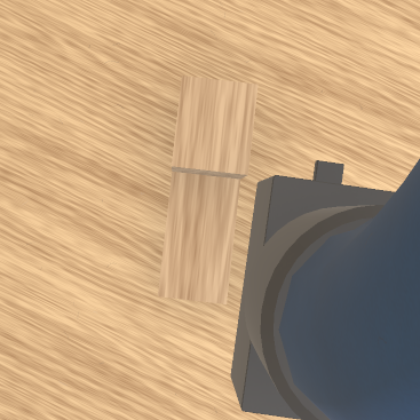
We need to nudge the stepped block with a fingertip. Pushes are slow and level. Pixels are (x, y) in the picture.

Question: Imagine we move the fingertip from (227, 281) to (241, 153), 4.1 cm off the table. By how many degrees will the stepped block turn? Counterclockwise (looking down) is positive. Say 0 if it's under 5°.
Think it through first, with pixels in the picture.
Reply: In the picture, it goes mostly up.
The center of mass is at (208, 158).
The push's line passes right of the center of mass.
Pushing up, right of the center of mass, turns it counterclockwise.
Answer: 15
